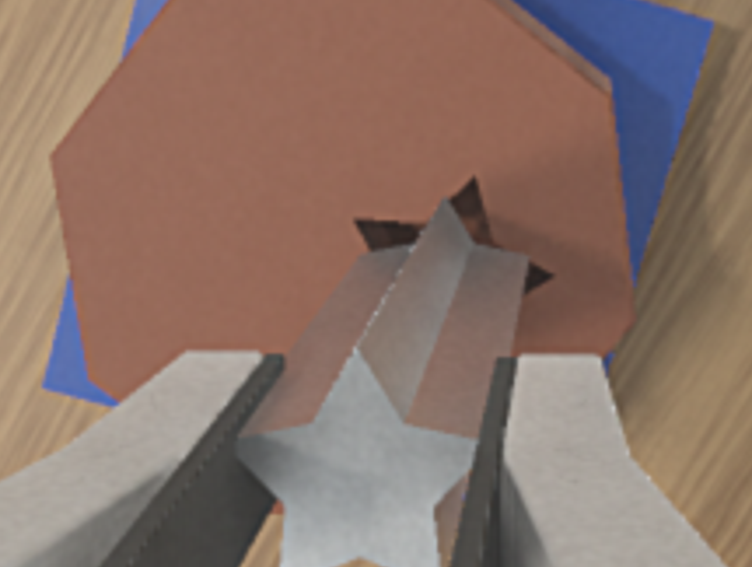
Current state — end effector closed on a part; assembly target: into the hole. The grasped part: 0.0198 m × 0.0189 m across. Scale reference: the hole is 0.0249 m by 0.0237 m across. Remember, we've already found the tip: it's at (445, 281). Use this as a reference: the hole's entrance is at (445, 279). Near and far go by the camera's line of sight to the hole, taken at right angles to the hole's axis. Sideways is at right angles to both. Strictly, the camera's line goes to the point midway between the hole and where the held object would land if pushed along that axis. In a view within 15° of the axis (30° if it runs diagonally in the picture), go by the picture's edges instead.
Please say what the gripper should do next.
Roll the part 16° clockwise, as seen from its rear end. Then slide it straight in.
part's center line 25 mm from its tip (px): (416, 349)
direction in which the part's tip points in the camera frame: [-0.01, -0.14, 0.99]
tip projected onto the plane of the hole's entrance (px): (445, 281)
